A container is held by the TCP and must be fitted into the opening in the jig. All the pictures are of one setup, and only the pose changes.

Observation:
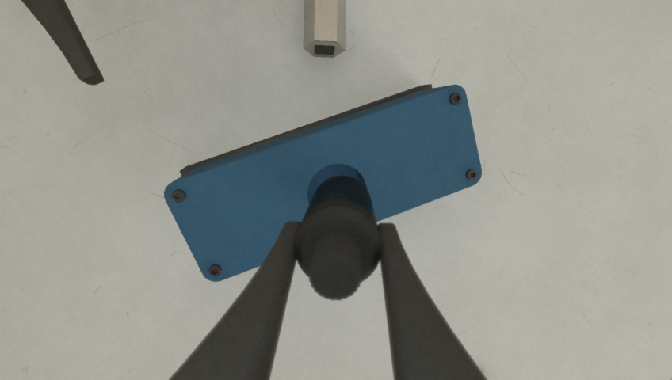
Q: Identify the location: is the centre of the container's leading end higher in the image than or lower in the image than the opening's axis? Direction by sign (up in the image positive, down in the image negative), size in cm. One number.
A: -0.1

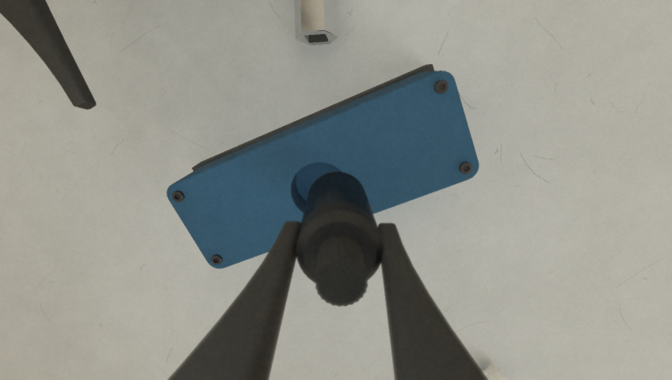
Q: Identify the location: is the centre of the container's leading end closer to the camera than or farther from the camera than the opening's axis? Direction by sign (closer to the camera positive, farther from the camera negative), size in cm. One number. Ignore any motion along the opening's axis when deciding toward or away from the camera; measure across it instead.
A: 0.3

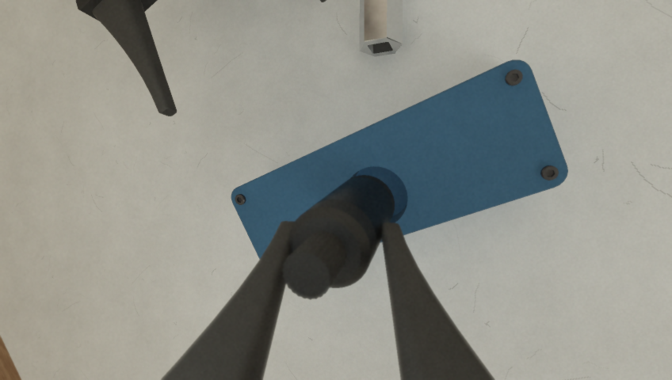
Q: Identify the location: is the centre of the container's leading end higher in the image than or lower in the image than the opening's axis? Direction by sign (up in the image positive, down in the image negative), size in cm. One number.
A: 0.0

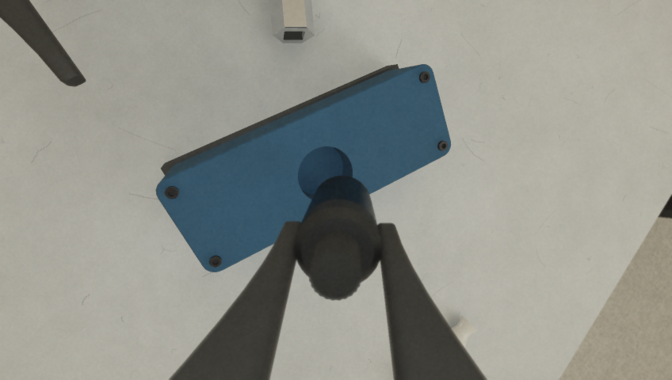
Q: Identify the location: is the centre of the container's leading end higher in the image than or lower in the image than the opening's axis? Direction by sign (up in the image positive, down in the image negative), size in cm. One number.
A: -0.6

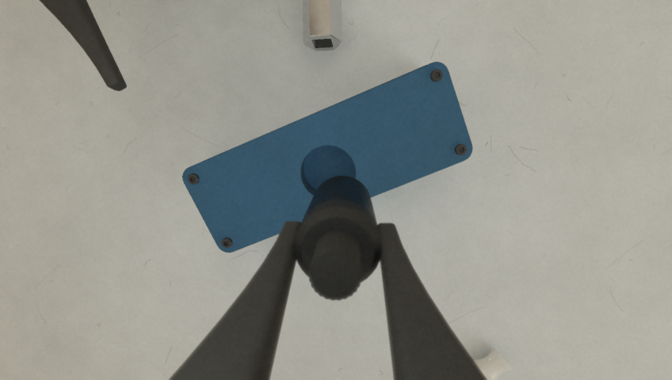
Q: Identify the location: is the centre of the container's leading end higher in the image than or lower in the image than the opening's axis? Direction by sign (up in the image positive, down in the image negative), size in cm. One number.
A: -0.7

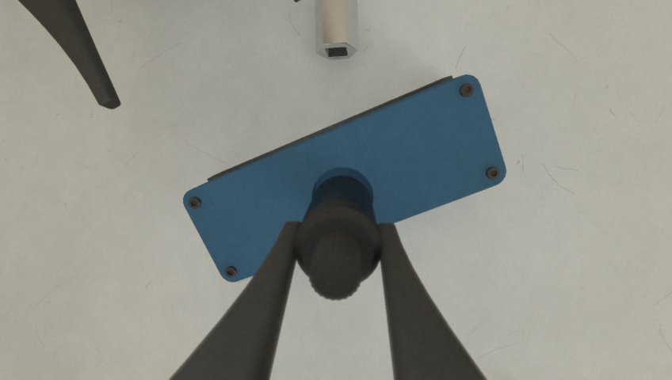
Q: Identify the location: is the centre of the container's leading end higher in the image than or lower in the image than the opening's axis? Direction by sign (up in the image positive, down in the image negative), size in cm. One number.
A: 0.0

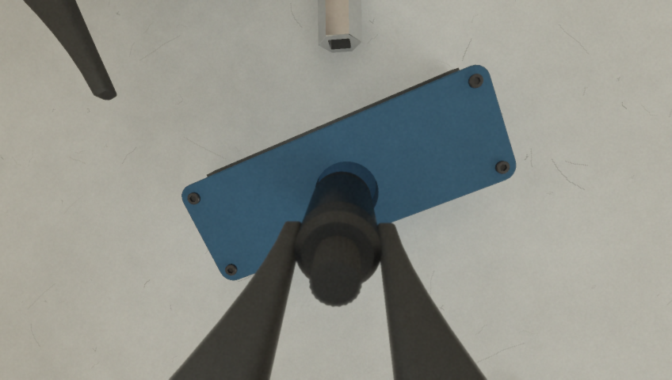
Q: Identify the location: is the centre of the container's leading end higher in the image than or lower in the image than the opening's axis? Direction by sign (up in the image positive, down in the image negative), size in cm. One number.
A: -0.1

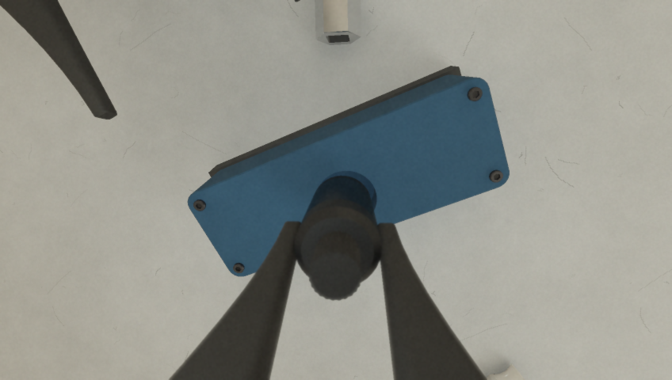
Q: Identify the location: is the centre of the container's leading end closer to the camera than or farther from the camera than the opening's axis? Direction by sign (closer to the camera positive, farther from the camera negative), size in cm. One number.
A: 0.2
